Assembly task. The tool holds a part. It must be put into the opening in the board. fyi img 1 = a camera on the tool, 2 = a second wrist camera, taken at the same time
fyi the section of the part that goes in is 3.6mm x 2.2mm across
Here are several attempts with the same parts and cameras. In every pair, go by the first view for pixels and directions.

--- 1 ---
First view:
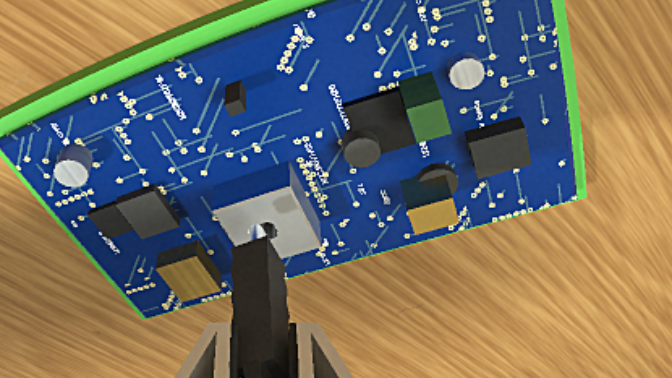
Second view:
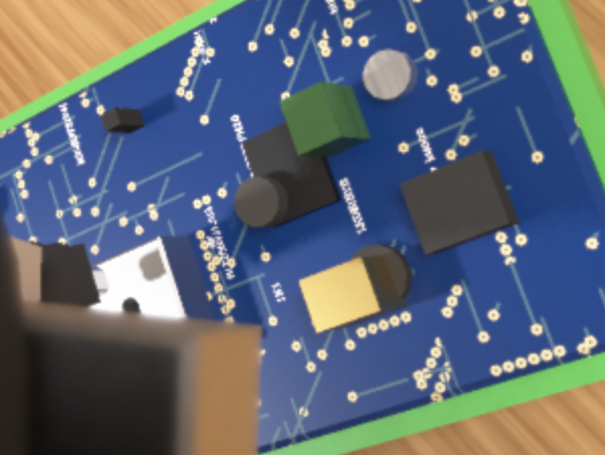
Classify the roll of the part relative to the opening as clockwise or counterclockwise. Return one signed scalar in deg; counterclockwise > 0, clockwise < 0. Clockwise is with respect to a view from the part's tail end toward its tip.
1
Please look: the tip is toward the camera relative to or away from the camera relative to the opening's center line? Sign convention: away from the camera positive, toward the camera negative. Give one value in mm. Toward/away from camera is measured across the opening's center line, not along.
-4
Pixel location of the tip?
[257, 232]
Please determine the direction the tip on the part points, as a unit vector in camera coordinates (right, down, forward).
[-0.03, -0.75, 0.66]

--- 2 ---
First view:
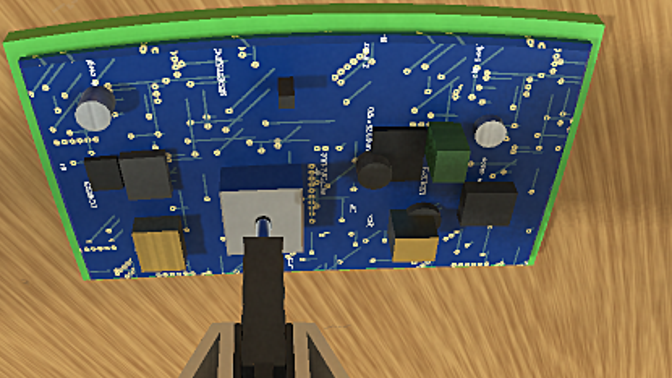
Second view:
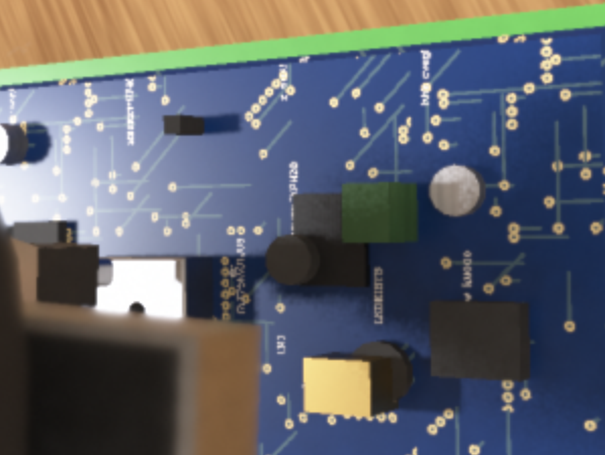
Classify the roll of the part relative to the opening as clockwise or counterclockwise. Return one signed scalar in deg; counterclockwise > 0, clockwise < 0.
-3
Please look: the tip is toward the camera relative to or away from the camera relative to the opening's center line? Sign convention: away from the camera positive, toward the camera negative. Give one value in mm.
-6
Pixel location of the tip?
[263, 226]
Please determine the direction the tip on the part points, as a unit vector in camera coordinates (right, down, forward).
[0.00, -0.78, 0.62]

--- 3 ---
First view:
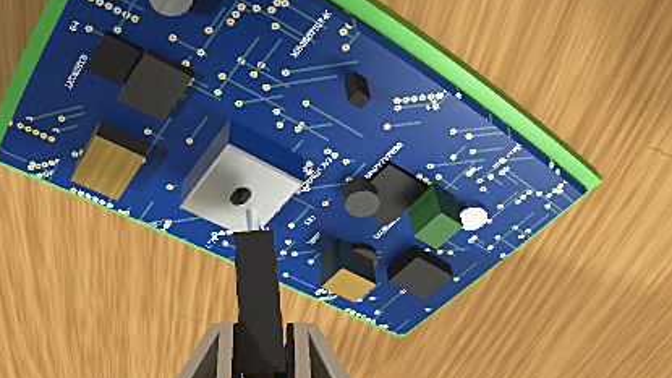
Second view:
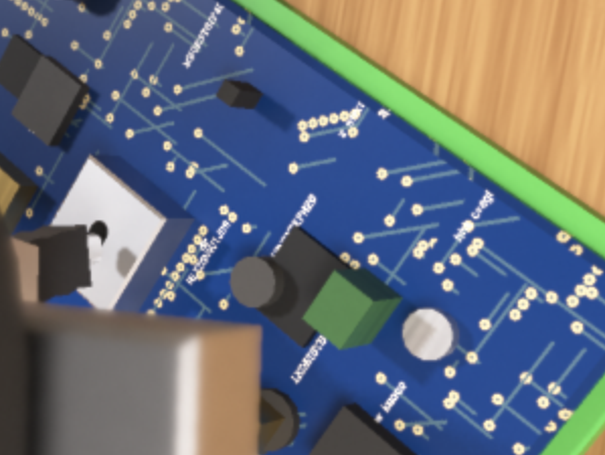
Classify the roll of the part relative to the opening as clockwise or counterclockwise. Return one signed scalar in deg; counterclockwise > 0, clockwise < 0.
36
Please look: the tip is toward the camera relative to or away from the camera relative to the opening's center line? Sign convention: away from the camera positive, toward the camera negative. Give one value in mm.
1
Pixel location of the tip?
[252, 215]
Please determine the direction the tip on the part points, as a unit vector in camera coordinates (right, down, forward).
[-0.07, -0.86, 0.51]
